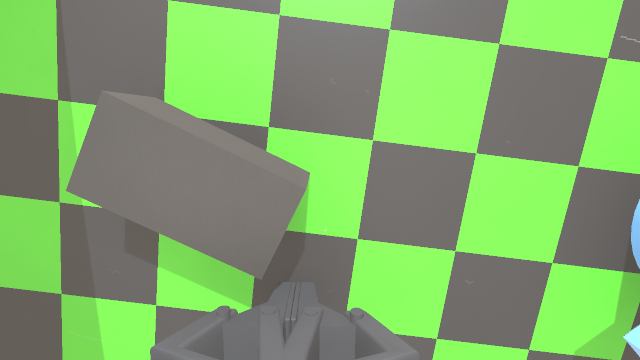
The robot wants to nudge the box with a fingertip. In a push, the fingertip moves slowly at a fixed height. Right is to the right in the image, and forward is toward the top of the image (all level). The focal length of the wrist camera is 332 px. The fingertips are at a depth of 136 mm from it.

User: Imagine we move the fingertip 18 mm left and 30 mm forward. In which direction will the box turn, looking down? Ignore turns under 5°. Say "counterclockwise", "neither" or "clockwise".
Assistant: counterclockwise
